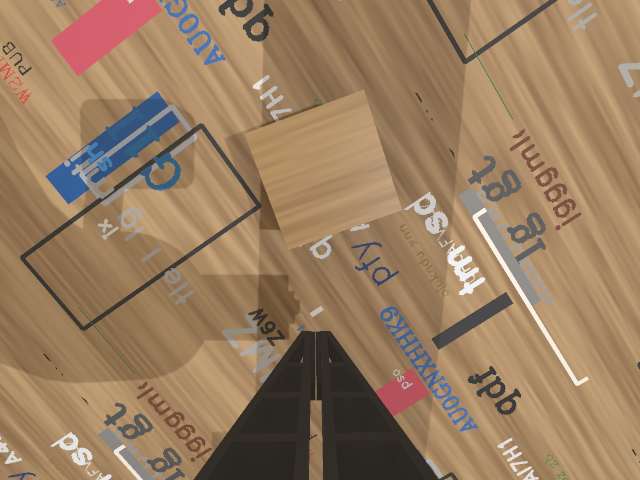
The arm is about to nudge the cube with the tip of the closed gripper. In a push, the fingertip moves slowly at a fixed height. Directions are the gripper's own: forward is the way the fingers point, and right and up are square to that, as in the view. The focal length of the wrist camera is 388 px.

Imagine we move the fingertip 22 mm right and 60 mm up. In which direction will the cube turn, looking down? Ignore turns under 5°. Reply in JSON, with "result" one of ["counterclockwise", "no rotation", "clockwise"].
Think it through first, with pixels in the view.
The push goes from [315, 338] to [376, 182].
In the view, it goes mostly up.
The center of mass is at [323, 172].
The push's line passes right of the center of mass.
Pushing up, right of the center of mass, turns it counterclockwise.
Answer: {"result": "counterclockwise"}

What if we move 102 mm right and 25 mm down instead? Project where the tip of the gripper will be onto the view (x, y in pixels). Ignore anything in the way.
[568, 394]

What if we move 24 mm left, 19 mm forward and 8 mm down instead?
[262, 335]

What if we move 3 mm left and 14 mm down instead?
[307, 372]

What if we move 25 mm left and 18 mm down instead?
[252, 380]

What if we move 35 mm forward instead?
[315, 306]

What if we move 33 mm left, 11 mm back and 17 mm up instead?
[222, 308]

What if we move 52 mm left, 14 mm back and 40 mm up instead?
[161, 244]

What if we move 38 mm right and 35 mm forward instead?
[395, 306]
